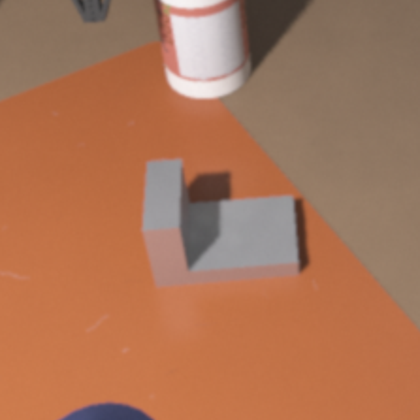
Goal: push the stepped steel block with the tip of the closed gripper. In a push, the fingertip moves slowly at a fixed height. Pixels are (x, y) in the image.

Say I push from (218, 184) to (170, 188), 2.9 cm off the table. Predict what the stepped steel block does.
It slides, and turns counterclockwise by about 20° (seen from above).
